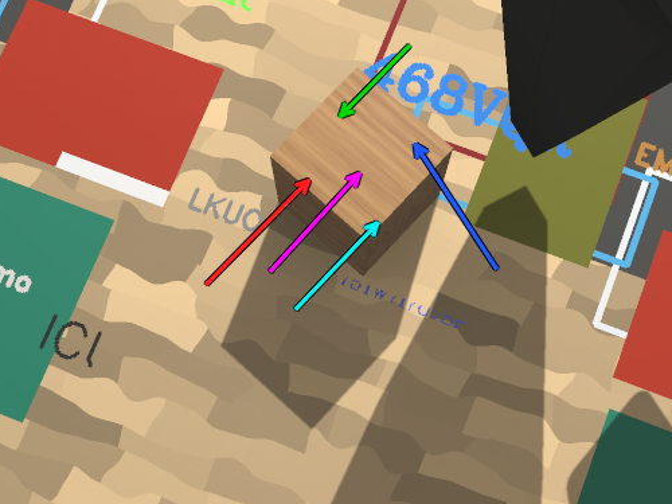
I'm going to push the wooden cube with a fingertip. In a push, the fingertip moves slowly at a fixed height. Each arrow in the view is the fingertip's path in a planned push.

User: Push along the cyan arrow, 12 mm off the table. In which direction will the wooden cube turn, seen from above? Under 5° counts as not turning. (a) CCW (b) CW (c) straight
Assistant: a
